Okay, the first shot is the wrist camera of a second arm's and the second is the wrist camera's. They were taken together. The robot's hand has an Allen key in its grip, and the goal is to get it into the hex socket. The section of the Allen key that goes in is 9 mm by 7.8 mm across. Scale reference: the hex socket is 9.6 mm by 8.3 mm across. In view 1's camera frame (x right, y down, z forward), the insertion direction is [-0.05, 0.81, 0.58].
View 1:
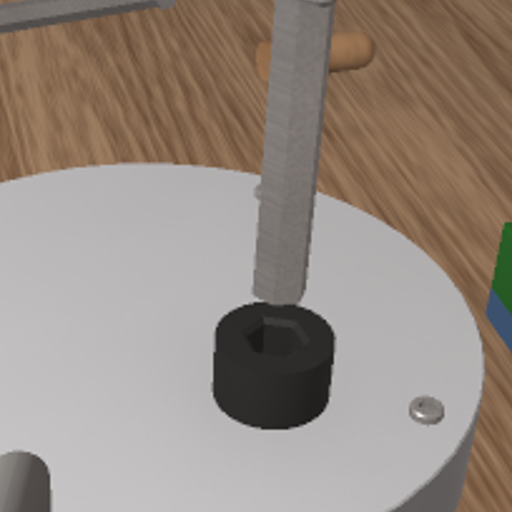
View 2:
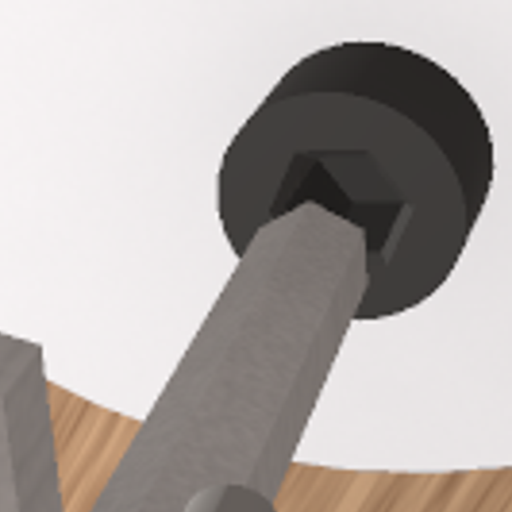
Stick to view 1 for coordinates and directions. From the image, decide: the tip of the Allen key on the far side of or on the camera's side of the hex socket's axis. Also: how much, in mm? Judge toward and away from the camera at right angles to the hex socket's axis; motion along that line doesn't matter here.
Far side, 0.1 mm

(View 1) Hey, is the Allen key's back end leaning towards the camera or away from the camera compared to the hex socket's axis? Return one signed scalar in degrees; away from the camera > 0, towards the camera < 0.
5
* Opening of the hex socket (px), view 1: [275, 336]
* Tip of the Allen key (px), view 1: [278, 294]
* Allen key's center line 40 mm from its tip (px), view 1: [300, 54]
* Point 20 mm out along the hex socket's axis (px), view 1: [283, 233]
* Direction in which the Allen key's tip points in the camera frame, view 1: [-0.07, 0.86, 0.51]
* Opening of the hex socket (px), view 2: [341, 209]
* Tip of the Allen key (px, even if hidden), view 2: [315, 253]
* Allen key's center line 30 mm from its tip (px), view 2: [218, 442]
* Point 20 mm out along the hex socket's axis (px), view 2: [268, 326]
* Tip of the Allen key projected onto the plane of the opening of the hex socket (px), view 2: [343, 209]
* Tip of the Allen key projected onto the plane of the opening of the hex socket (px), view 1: [275, 335]
